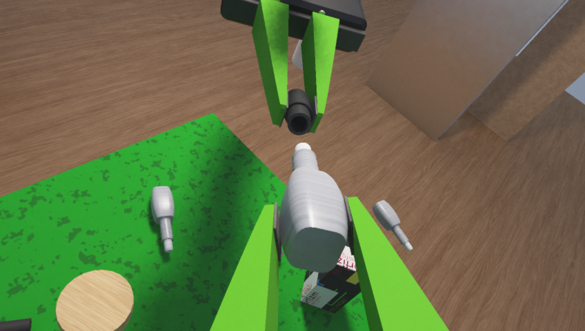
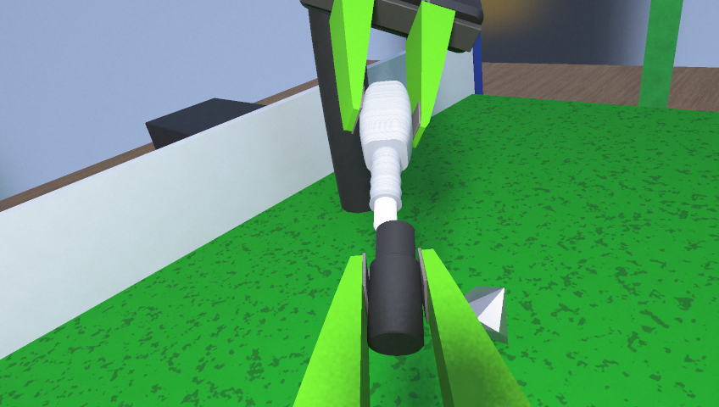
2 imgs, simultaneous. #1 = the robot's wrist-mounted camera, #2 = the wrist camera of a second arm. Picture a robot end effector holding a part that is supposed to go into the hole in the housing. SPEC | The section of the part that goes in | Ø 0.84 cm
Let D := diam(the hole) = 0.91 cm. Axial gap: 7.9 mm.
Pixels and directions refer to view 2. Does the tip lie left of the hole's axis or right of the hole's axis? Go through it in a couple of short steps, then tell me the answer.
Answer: Tip at (385, 231), hole at (395, 232)
Gap along the axis ≈ 7.9 mm
Pushed straight in, it lands at (384, 249)
Its miss has a component of 10.1 px left
Scale that way ≈ 2.99 px/mm
Offset = 10.1 / 2.99 = 3.4 mm
=> left
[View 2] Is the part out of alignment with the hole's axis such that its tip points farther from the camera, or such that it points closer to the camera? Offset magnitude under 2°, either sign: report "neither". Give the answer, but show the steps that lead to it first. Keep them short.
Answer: Tip at (385, 231)
50 mm back along its center line: (386, 138)
If it were straight, that would be at (386, 137)
The difference has a component of 0.7 px farther from the camera
At about 1.79 px/mm, that's 0.7 / 1.79 = 0.4 mm
Its tail end leans asin(0.4 / 50) = 0° that way
=> neither
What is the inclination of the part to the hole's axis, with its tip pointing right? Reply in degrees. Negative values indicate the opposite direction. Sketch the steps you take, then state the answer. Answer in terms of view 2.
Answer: Tip at (385, 231)
50 mm back along its center line: (386, 138)
If it were straight, that would be at (386, 137)
The difference has a component of 0.5 px left
At about 2.35 px/mm, that's 0.5 / 2.35 = 0.2 mm
Its tail end leans asin(0.2 / 50) = 0° that way
=> 0
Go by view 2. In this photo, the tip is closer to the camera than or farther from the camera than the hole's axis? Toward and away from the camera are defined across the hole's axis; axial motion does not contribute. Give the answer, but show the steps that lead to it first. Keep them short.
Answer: View 2: tip at (385, 231), hole at (395, 232)
View 1: tip at (302, 148), hole at (299, 124)
Let g be the gap along the axis, d the offset away from view 2's camera, and s the offset to the right in view 2
s ≈ -3.4 mm
In view 2 it looks 0.4 mm out along the axis: 0.79 g - 0.61 d - 0.01 s = 0.4
In view 1 it looks 12.6 mm out along the axis: 0.37 g + 0.87 d - 0.31 s = 12.6
Solving: g = 8.1 mm, d = 9.8 mm
=> farther
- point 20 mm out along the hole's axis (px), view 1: (301, 139)
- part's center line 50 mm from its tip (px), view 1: (309, 202)
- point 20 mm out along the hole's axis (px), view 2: (395, 187)
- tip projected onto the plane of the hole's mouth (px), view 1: (301, 142)
